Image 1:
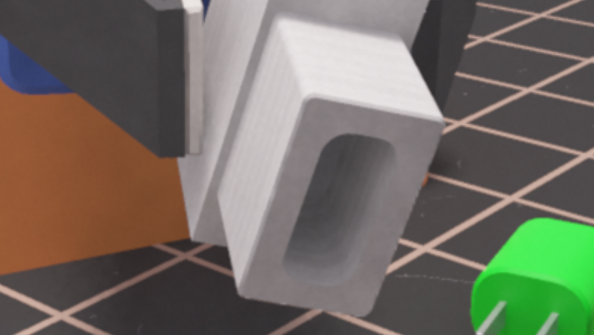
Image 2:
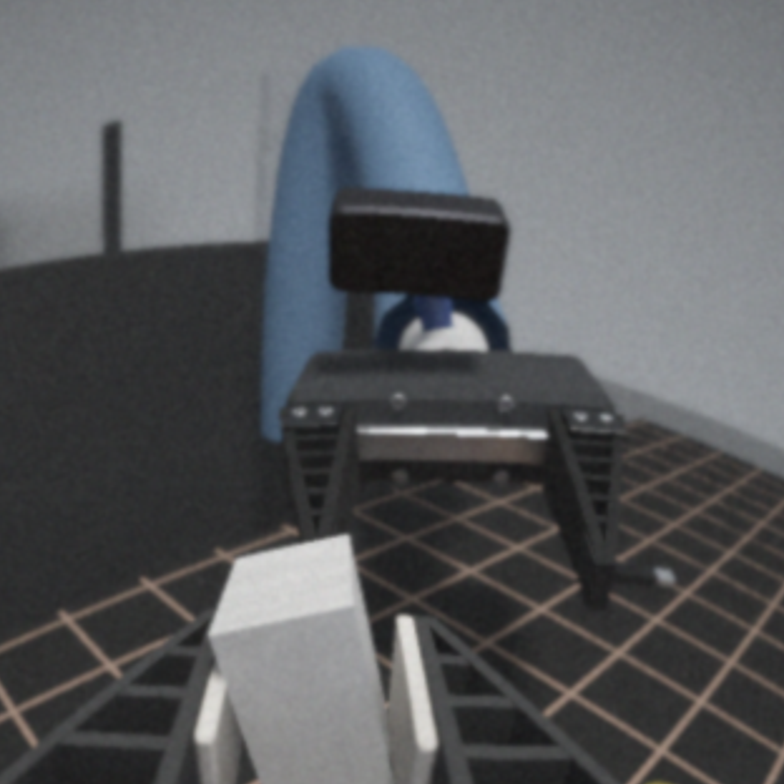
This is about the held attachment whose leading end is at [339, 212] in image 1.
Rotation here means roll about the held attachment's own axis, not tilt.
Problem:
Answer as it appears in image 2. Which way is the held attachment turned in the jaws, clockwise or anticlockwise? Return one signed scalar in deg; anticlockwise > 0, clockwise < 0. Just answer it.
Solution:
15

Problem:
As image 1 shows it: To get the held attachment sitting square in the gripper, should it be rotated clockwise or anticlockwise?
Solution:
Anticlockwise

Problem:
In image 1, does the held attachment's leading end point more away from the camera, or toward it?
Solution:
Toward

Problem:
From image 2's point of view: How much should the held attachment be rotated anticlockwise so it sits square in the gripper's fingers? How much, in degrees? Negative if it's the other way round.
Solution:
-15
